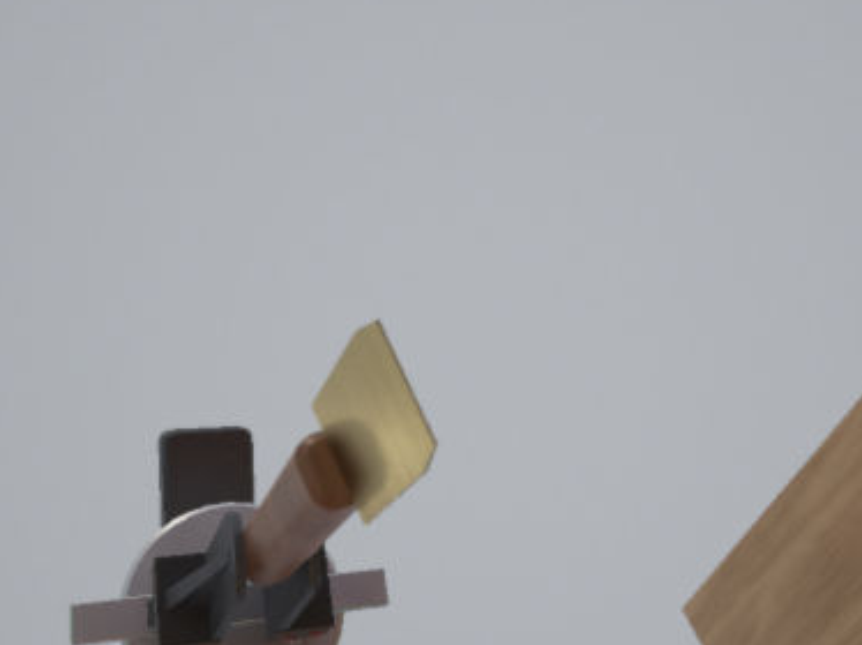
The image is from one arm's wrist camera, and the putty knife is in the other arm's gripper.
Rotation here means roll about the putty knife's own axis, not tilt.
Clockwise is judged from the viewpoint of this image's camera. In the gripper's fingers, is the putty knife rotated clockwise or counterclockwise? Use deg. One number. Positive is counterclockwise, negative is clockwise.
17
